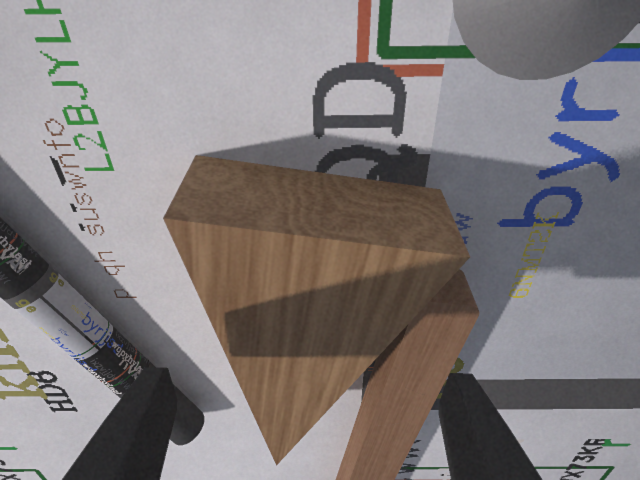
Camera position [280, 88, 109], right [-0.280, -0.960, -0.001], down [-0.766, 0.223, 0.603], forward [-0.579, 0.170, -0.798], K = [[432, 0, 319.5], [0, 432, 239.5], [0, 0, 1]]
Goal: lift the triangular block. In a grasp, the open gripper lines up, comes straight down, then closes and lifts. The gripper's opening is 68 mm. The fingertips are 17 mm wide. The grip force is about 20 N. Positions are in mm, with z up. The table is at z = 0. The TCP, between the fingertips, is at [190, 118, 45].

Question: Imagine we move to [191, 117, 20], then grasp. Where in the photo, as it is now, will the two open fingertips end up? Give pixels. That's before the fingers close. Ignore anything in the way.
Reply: [195, 309] and [425, 314]

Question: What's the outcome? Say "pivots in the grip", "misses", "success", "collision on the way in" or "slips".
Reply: success
